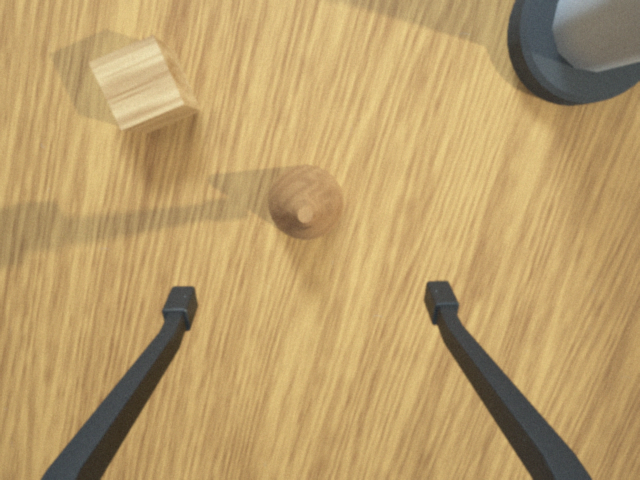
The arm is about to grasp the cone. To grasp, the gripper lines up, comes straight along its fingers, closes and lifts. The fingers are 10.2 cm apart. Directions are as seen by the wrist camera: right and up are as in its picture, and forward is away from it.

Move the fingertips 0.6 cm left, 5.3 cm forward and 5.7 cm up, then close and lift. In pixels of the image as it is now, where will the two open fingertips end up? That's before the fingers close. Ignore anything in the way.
(214, 183) and (392, 180)

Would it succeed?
No.

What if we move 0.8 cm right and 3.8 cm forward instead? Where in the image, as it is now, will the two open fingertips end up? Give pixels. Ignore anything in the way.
(232, 287) and (422, 283)

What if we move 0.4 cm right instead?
(205, 296) and (432, 291)
